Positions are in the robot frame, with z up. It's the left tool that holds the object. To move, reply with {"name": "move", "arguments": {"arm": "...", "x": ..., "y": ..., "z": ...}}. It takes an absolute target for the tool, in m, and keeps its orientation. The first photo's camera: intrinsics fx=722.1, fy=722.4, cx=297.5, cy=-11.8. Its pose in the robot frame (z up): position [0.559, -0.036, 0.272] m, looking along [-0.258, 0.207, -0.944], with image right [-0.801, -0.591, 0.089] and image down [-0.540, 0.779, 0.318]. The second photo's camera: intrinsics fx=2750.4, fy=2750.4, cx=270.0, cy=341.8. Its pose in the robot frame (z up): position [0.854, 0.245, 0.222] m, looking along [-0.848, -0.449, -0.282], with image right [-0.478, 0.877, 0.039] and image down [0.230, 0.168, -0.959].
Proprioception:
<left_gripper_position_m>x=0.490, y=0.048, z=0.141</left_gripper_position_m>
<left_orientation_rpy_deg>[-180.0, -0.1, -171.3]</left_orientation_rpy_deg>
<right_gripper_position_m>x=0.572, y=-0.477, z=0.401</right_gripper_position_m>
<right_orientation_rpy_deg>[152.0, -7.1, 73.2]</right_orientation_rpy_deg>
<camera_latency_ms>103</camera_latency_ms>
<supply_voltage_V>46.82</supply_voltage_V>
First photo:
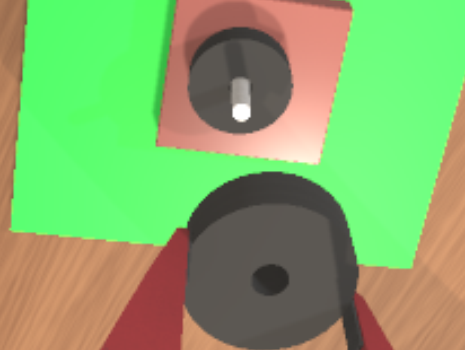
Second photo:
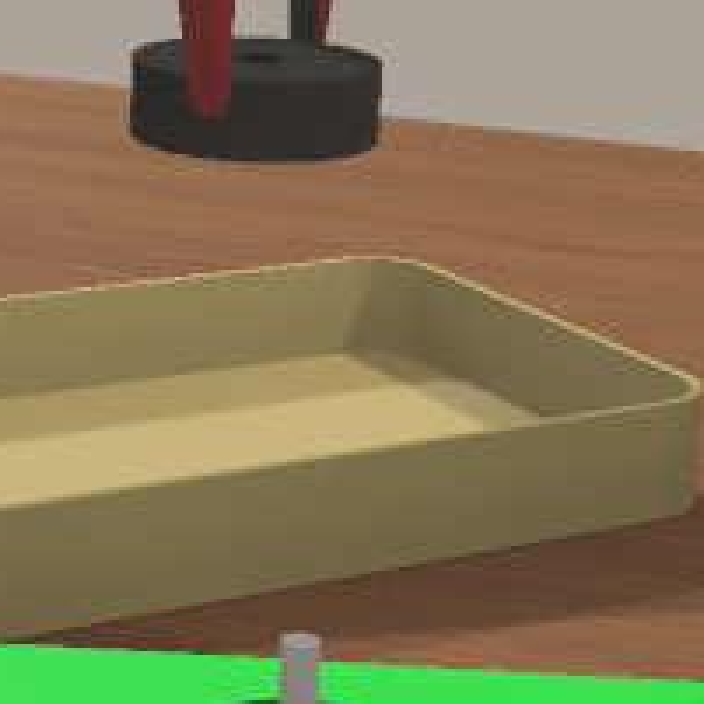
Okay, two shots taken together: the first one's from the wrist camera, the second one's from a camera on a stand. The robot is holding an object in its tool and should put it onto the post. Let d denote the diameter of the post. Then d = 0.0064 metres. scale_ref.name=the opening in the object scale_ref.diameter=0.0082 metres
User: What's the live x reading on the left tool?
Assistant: 0.490 m

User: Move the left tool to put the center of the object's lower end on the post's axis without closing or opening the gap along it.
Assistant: {"name": "move", "arguments": {"arm": "left", "x": 0.488, "y": 0.059, "z": 0.141}}
